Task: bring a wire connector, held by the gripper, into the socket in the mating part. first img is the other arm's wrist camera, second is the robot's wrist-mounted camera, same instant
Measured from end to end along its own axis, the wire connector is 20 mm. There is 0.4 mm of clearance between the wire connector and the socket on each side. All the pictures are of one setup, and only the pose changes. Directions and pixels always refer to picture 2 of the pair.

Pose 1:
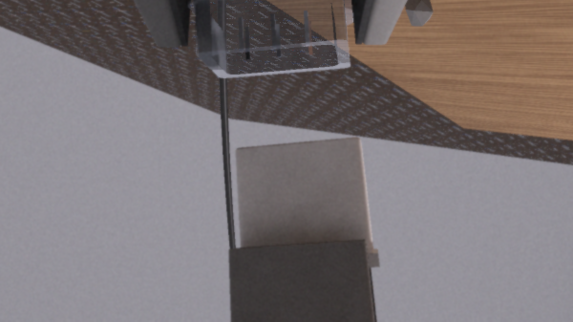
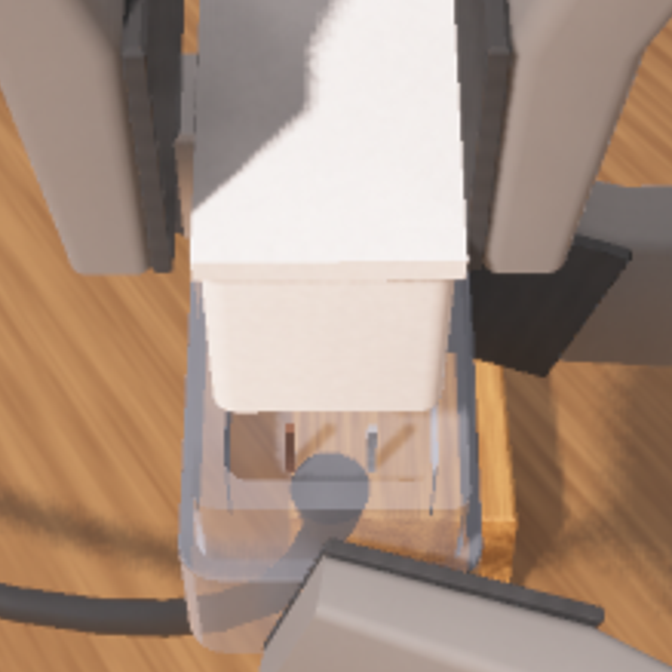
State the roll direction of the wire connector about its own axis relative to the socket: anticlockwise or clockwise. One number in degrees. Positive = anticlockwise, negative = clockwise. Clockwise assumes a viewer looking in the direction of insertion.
0.6
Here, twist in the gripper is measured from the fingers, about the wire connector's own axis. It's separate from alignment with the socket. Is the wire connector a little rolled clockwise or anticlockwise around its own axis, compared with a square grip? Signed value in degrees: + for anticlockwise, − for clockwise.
0.0
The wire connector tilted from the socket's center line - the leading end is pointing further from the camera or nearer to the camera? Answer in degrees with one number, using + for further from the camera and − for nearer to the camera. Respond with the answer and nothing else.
1.2
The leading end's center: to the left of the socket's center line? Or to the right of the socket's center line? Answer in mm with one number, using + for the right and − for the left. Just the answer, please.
-0.3
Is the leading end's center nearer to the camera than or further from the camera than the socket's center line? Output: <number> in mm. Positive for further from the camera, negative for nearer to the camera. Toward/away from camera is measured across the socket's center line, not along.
-3.3
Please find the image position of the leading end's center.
[326, 270]
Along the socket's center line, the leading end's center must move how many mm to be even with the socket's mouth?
15.9 mm

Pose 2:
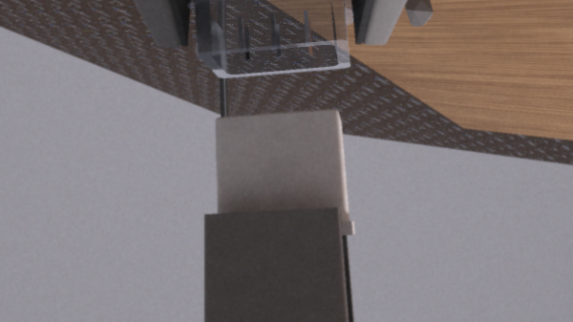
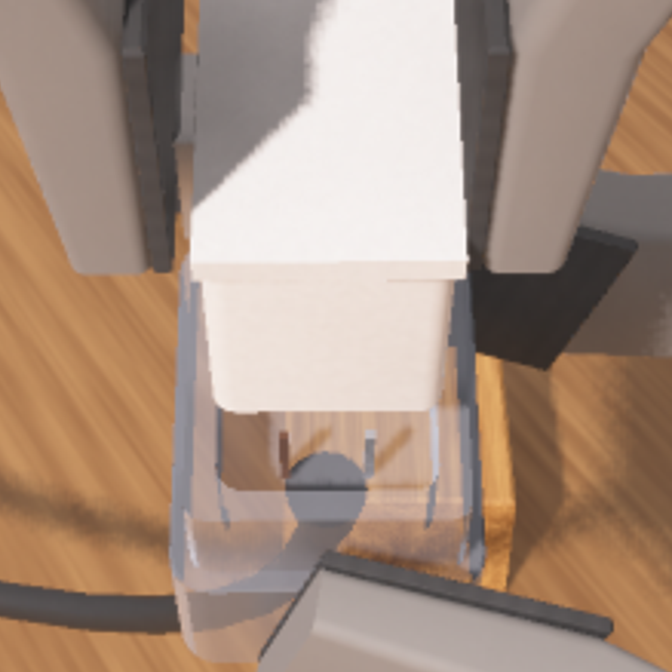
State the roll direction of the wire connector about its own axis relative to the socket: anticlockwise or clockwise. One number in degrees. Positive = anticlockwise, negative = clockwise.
0.0
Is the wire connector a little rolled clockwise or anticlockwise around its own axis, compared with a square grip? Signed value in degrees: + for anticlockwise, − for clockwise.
0.0
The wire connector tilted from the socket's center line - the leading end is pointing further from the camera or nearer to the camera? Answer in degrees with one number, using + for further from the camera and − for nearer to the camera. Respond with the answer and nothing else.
0.0
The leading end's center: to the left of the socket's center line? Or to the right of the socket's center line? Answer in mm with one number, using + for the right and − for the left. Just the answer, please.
0.0
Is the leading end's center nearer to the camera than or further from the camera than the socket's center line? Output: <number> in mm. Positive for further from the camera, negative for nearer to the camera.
0.0
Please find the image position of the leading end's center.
[326, 270]
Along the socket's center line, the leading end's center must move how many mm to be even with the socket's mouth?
10.8 mm

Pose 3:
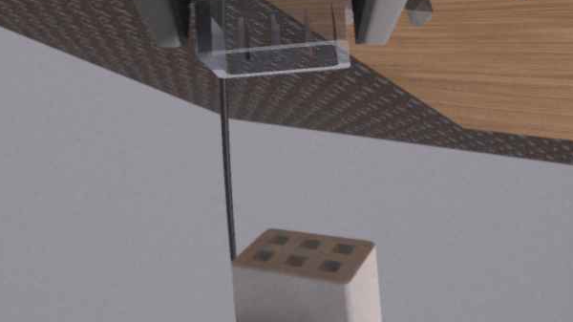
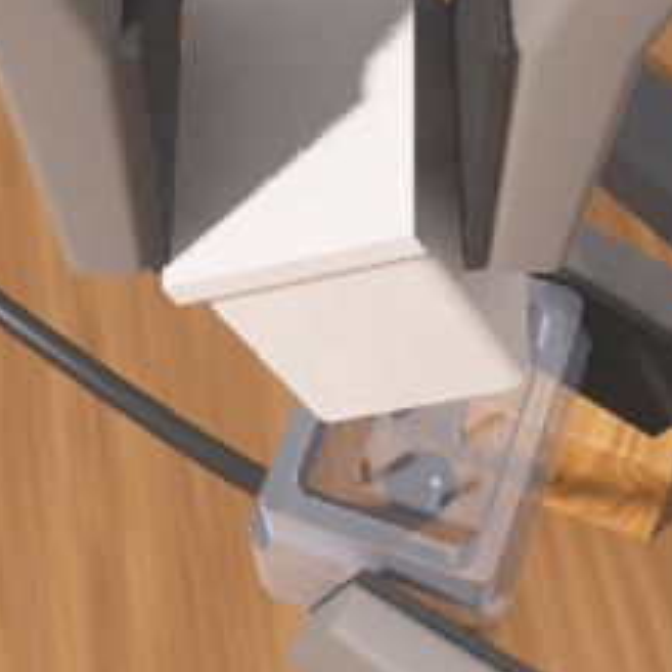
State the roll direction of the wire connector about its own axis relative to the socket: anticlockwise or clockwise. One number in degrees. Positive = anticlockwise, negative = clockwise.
20.4
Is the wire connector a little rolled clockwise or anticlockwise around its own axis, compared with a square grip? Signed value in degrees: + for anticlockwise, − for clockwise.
-2.0
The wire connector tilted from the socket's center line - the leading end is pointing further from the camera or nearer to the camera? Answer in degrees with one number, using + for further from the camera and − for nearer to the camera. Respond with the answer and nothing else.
-7.5
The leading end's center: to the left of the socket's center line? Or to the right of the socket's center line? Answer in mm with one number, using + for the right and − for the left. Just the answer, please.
-0.7
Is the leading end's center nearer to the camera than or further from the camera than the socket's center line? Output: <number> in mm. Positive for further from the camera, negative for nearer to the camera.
-2.5
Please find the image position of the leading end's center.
[420, 264]
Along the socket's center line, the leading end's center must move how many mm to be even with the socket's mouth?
33.3 mm
